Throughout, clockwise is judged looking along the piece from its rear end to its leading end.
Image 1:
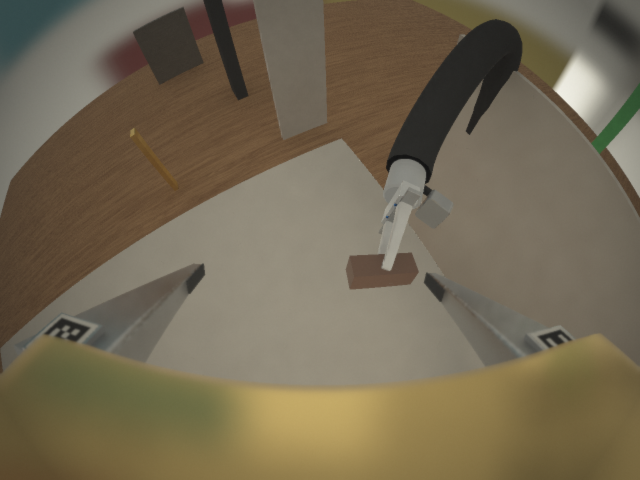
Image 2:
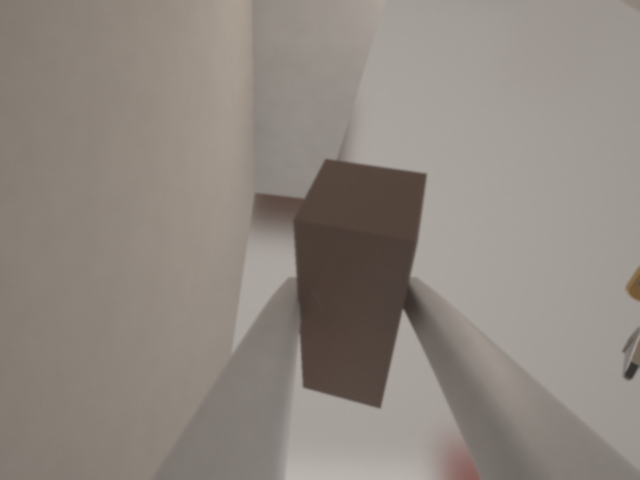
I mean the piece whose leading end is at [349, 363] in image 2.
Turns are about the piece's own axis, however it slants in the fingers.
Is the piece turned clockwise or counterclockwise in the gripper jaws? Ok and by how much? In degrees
Clockwise, 16 degrees
